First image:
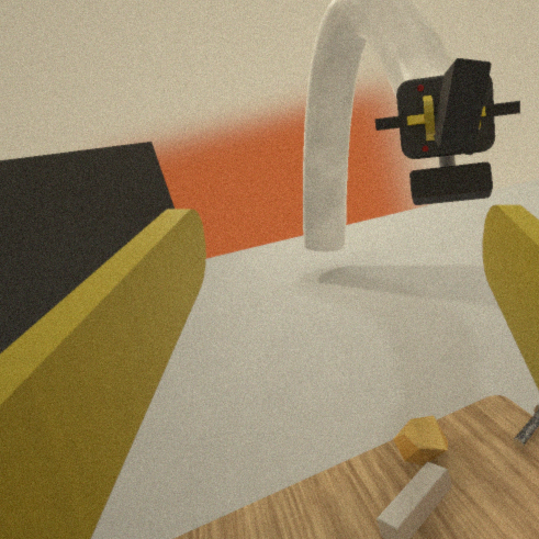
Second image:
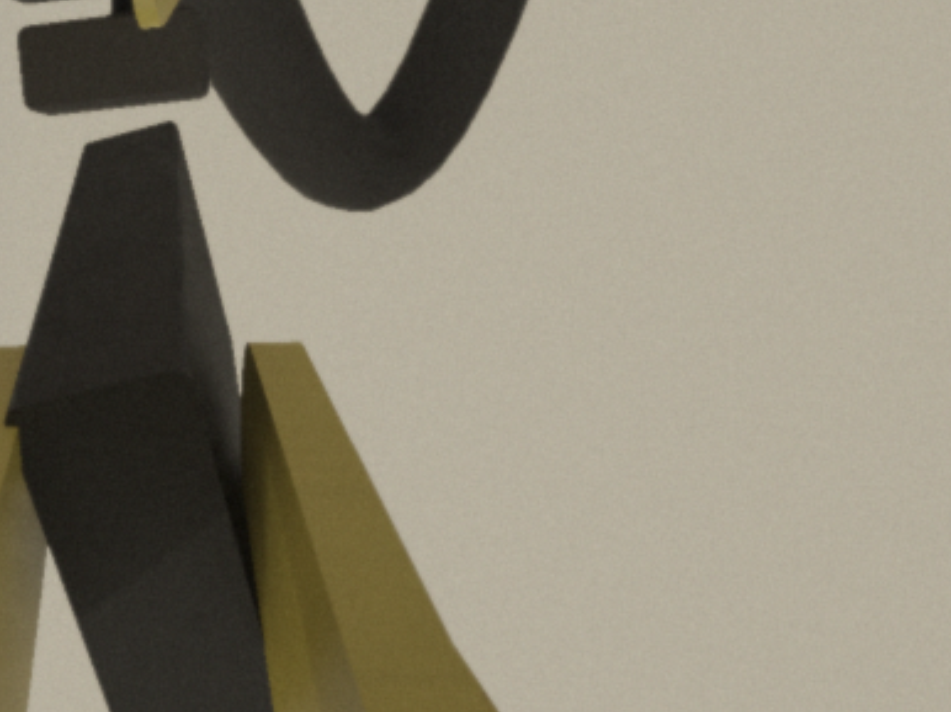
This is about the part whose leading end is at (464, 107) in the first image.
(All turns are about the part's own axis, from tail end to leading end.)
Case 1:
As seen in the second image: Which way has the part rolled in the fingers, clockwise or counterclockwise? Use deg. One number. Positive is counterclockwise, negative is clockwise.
14
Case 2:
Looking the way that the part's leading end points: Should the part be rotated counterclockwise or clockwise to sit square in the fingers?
Clockwise
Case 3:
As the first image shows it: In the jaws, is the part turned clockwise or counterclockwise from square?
Clockwise
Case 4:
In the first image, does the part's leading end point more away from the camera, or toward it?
Toward
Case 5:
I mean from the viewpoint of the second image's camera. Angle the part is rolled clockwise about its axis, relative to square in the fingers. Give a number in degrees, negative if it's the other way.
-14
